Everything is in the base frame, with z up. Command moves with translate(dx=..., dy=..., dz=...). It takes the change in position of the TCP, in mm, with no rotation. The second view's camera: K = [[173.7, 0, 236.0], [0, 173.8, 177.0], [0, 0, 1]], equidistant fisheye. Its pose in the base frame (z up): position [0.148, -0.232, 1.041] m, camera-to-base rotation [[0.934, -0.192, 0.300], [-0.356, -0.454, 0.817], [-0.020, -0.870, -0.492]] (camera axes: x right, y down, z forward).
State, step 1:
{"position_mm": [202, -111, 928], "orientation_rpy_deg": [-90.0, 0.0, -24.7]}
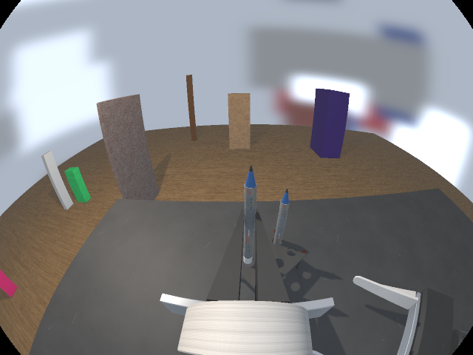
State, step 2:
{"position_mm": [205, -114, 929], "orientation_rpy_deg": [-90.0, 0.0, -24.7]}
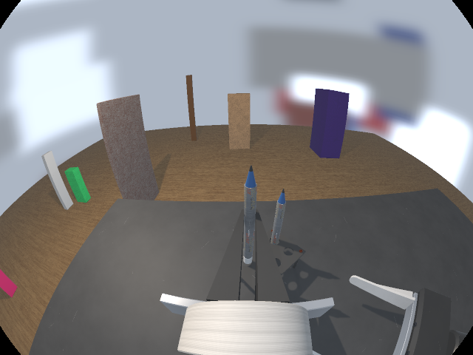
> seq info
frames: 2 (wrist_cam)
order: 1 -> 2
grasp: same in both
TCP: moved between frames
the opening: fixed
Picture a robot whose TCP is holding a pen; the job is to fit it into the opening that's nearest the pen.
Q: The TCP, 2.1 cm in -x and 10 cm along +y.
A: translate(dx=-21, dy=100, dz=0)
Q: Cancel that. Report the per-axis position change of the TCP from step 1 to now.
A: [3, -3, 1]
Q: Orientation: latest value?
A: [-90.0, 0.0, -24.7]
